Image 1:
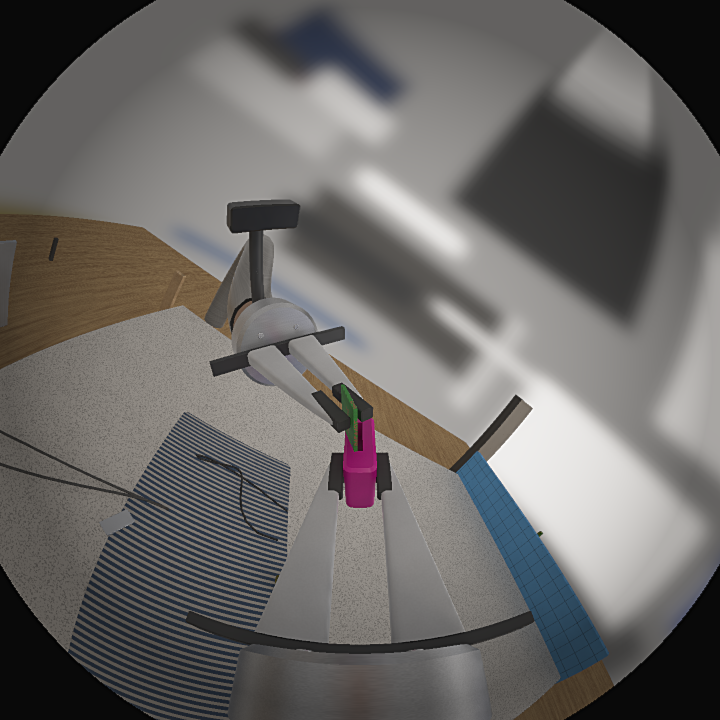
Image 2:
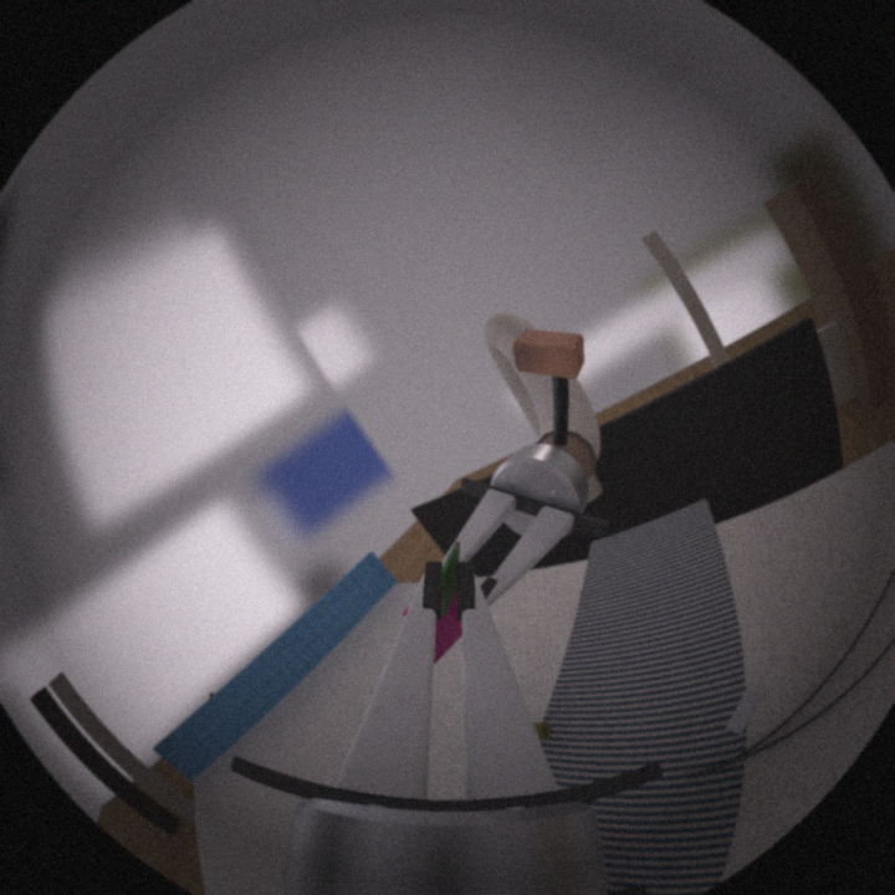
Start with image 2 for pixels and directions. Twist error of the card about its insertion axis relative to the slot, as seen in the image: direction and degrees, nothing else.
counterclockwise 18.7°
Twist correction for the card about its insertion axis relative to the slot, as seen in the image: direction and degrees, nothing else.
clockwise 18.7°
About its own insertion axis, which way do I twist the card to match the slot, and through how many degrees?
Clockwise, through 18.7 degrees.
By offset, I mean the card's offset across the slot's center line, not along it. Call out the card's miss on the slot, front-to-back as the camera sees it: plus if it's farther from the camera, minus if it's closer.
-1.2 mm
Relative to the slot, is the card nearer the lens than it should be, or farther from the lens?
Nearer
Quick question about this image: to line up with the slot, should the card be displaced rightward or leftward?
It should be displaced leftward.
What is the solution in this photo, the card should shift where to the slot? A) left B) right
A
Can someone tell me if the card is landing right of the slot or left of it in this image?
It's landing right of it.
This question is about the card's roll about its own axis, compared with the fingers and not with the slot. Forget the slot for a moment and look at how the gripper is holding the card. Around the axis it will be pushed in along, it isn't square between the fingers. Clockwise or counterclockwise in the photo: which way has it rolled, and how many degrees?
clockwise, 17.1 degrees
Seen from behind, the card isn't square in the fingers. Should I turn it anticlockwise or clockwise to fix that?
anticlockwise
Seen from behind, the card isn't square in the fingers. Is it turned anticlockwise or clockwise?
clockwise
